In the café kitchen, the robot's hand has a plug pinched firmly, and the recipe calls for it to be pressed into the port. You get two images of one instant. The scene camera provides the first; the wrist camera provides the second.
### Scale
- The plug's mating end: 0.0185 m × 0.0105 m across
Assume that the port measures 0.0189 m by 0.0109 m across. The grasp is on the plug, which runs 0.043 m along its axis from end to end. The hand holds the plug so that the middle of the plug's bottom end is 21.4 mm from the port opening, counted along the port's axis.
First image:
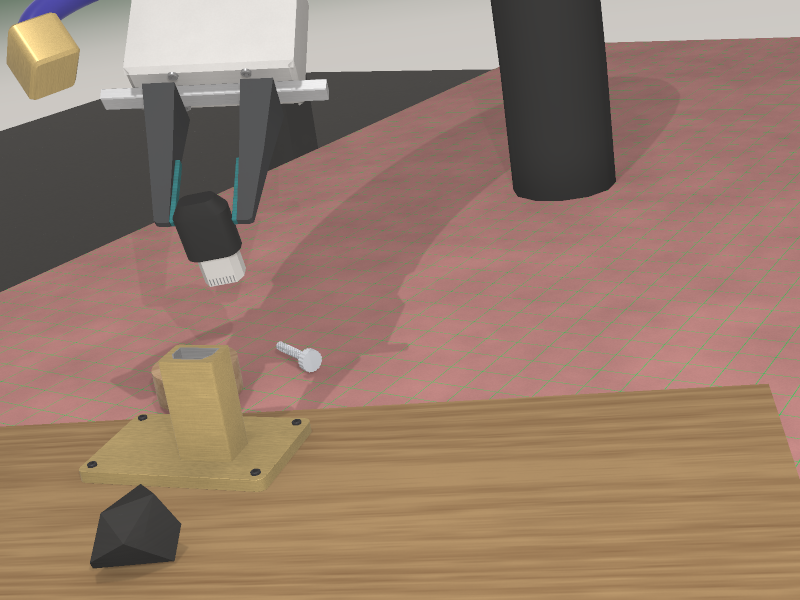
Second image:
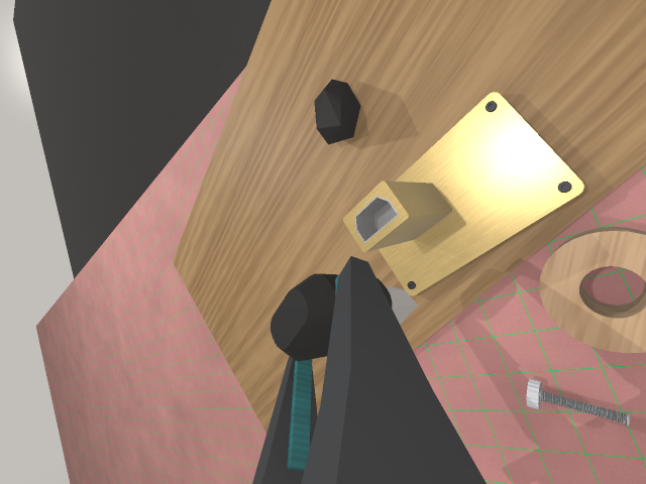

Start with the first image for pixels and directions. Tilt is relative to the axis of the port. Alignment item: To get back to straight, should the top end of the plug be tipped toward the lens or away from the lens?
The top end should be tipped 12° away from the lens.
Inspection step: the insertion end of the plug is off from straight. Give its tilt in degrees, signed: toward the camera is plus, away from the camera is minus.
-12°
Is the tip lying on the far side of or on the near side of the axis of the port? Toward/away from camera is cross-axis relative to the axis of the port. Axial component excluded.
Far side
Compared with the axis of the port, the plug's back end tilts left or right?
Left
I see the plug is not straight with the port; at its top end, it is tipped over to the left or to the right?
It is tipped to the left.
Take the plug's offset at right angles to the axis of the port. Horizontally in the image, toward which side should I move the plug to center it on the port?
The left.
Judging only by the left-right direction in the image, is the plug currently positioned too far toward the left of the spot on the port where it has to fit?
No
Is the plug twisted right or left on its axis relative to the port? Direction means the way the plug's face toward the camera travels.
Right
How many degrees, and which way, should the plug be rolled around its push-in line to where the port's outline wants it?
15° clockwise.
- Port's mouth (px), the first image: (193, 353)
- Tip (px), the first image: (225, 278)
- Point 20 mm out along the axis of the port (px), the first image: (184, 311)
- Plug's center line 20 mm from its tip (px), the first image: (211, 241)
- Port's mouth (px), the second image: (373, 217)
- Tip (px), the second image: (391, 311)
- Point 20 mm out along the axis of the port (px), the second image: (344, 221)
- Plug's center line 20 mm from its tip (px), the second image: (350, 314)
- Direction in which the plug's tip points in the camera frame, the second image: [0.74, 0.10, 0.67]
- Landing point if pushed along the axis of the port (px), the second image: (418, 296)
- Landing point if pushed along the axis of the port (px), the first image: (234, 321)
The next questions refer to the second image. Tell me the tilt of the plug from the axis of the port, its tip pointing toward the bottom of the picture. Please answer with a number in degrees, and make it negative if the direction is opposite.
+14
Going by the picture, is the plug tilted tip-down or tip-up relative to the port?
tip-down
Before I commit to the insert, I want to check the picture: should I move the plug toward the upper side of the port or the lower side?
Move it toward the upper side in the picture.
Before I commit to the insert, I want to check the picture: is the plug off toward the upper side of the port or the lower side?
It's off toward the lower side in the picture.
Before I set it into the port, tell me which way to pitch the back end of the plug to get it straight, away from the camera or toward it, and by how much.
Toward the camera by 3°
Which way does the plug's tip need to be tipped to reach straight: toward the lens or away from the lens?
Away from the lens, by 3°.
